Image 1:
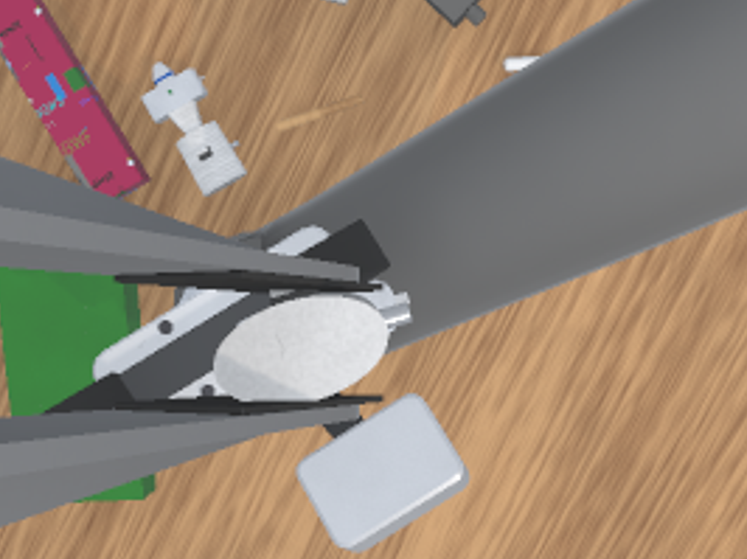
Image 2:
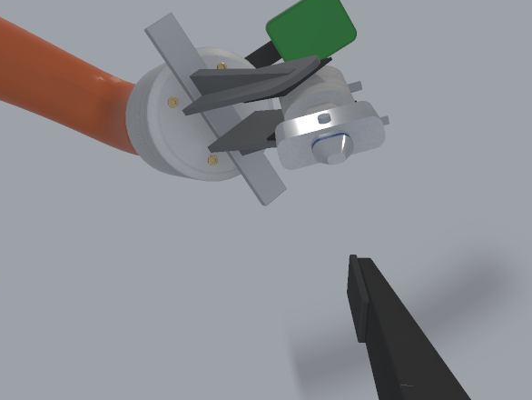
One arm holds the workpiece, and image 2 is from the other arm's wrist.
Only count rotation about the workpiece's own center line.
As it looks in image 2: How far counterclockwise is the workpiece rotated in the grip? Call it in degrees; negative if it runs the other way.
-16
